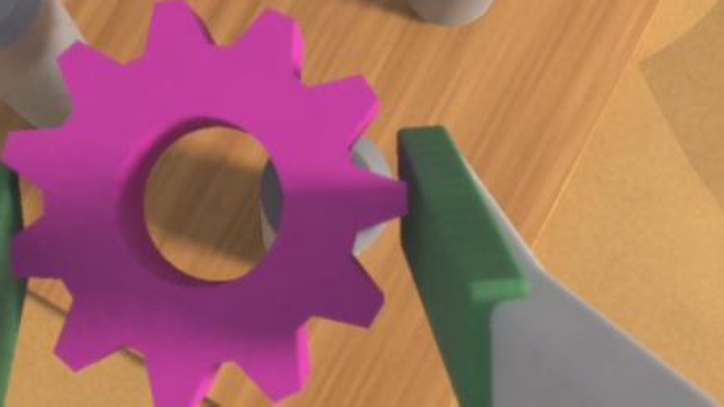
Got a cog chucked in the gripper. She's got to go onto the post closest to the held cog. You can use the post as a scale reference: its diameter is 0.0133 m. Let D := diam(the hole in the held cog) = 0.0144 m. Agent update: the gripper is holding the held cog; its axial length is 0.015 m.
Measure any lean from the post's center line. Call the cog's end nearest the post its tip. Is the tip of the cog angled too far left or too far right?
Too far right
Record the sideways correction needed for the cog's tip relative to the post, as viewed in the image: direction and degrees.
Left, 5°
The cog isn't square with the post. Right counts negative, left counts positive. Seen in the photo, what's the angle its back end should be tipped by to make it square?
-5°
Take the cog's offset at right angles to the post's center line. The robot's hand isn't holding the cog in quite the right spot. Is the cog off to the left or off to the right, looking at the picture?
It's off to the left.
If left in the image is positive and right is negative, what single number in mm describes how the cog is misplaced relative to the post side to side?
+10.6 mm
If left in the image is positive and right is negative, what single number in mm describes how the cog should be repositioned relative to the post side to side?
-10.6 mm
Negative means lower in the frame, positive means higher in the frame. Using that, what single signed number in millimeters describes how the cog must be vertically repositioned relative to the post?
+1.7 mm
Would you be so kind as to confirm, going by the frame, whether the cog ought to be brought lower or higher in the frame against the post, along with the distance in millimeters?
Higher, 1.7 mm
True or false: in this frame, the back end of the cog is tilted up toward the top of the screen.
False
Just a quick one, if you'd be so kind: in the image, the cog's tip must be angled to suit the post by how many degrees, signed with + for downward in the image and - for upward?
+4°
